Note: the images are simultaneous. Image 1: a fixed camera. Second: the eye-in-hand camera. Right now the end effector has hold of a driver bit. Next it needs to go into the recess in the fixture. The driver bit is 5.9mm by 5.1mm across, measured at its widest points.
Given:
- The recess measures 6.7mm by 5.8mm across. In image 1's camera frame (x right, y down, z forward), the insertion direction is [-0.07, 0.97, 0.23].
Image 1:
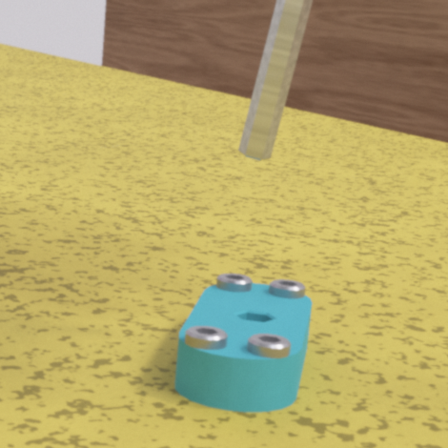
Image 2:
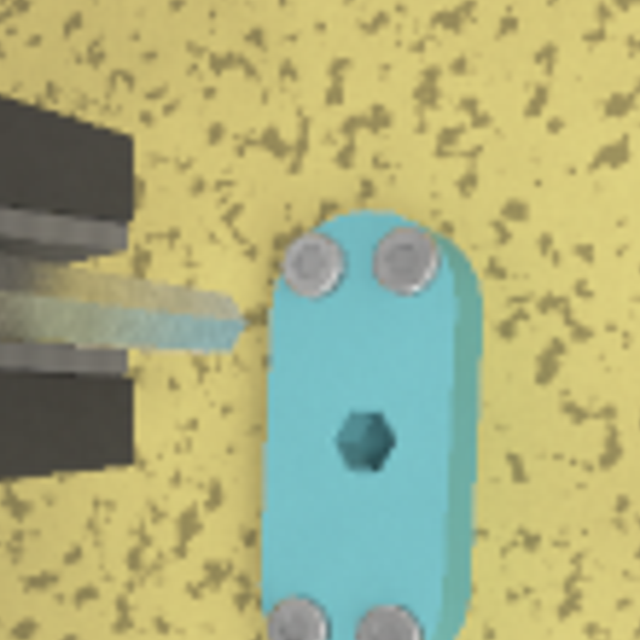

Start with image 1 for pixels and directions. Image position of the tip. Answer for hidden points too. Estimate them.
(253,156)

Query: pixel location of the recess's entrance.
(254,315)

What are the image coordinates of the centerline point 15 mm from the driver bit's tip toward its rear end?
(275,73)

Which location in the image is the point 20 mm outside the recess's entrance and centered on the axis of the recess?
(266,203)

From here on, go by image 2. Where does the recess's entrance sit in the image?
(362,440)

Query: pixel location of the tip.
(216,324)

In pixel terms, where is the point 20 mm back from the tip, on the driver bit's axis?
(137,315)

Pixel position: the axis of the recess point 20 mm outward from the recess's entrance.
(280,432)

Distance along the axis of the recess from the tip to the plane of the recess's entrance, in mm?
26.5 mm

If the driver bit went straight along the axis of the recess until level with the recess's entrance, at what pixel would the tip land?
(333,350)

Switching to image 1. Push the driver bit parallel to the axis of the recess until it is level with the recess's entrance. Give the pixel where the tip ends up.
(240,300)

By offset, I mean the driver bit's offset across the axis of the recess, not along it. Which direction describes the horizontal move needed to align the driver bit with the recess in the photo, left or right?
Right

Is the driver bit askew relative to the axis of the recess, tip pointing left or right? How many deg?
9 degrees left

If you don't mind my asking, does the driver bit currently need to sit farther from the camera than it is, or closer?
closer

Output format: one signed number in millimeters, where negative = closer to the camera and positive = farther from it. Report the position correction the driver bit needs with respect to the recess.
-9.6

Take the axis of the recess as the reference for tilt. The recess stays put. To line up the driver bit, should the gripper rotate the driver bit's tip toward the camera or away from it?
Rotate the tip 5° toward the camera.
